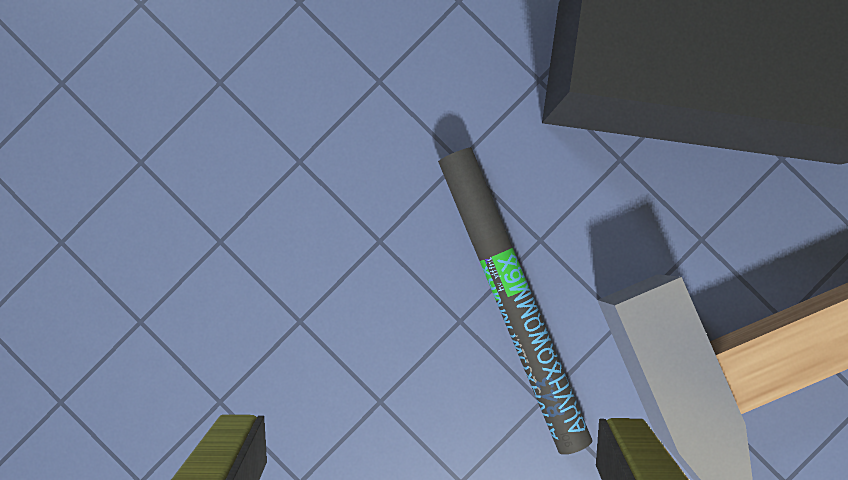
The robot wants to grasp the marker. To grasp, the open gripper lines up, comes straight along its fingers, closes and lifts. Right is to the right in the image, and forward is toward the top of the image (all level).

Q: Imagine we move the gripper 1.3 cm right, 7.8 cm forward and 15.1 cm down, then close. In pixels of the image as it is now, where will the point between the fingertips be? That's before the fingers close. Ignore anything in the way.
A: [461, 163]

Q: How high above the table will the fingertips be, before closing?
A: 1.6 cm

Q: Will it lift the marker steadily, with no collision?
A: No
